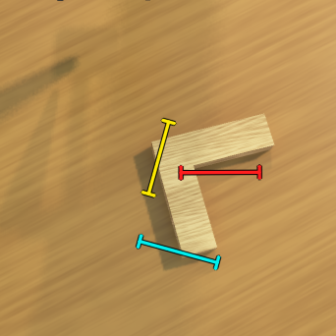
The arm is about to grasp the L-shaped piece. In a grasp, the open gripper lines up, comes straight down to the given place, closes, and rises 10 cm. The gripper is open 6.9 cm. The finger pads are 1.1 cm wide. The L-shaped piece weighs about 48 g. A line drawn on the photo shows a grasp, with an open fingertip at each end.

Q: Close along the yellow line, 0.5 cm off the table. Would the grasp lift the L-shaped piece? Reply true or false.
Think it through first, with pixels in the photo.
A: Open fingertips: (148, 193) and (168, 121)
Way in: clear.
The fingers overlap it by 1.0 cm from their tips.
They meet a corner or a slope.
That's too steep for friction to hold.
Answer: false
